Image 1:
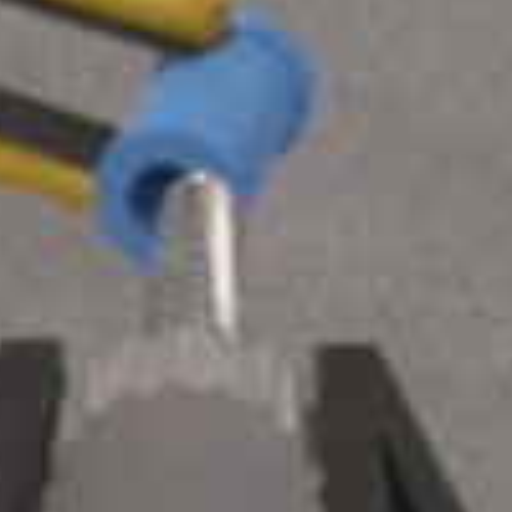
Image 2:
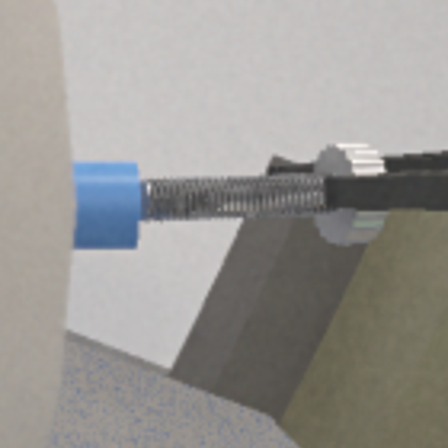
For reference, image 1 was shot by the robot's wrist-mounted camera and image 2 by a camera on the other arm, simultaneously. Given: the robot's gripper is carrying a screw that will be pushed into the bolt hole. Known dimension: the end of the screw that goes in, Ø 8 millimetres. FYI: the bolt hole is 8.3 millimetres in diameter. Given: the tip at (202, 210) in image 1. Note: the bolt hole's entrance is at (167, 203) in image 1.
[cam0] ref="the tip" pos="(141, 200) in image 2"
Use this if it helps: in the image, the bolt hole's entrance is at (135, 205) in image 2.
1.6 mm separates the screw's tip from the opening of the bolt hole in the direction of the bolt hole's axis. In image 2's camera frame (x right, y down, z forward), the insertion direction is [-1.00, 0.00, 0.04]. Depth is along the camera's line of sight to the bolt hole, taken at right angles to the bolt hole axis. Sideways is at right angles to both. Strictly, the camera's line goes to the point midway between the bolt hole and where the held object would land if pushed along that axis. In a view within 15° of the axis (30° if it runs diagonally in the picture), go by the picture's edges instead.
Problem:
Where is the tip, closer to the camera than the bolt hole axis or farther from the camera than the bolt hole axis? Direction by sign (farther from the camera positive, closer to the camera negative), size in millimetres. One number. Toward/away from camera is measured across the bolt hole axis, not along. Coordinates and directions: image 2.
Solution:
+3.8
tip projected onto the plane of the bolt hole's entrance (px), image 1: (206, 203)
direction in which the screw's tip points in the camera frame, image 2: [-0.99, 0.04, -0.16]
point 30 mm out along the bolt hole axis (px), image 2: (302, 205)
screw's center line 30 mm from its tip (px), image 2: (293, 195)
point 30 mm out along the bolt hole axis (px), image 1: (72, 366)
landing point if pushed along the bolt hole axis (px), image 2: (133, 200)
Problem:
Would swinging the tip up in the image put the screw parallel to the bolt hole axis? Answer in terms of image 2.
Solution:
yes
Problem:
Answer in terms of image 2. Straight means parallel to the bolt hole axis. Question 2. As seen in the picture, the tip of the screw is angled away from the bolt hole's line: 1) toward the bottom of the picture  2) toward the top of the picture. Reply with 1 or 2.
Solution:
1
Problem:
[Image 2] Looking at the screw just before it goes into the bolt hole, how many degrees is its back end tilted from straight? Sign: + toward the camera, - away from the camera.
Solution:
-11.4°
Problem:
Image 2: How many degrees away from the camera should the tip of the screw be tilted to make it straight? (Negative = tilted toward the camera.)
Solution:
11.4°
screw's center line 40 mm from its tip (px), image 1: (187, 457)
